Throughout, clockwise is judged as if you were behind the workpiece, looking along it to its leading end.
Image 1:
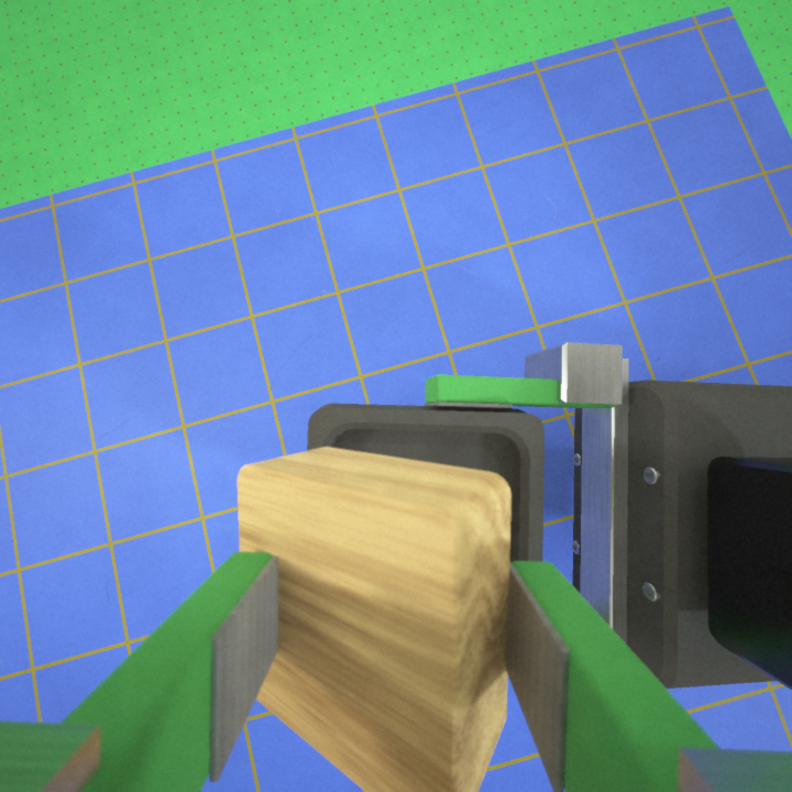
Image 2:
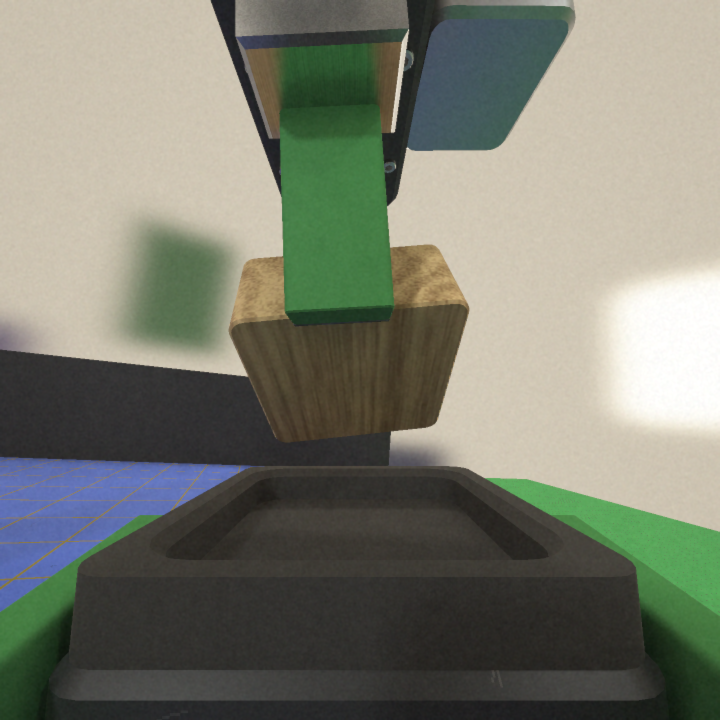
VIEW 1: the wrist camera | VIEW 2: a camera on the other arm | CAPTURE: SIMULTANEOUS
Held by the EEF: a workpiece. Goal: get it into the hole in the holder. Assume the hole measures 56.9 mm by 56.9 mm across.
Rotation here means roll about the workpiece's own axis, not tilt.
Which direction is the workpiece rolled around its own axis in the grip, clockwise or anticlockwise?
anticlockwise
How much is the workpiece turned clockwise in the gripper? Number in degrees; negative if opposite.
-2
